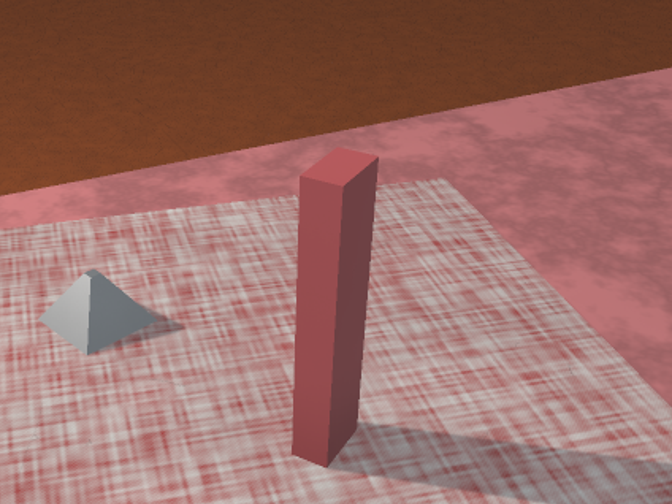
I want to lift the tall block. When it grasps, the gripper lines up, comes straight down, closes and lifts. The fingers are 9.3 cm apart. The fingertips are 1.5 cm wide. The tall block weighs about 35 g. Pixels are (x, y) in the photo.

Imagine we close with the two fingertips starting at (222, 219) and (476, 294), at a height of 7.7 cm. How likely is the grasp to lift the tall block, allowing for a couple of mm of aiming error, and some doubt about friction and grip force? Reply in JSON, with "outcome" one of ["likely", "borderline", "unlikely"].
{"outcome": "likely"}
